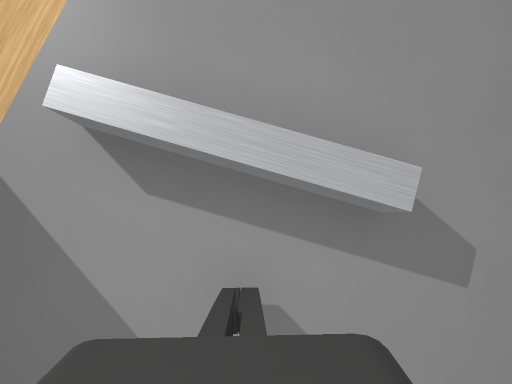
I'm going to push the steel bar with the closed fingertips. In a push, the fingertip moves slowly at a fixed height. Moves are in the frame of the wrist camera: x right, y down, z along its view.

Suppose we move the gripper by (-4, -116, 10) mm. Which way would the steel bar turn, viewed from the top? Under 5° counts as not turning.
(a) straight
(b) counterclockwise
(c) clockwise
b
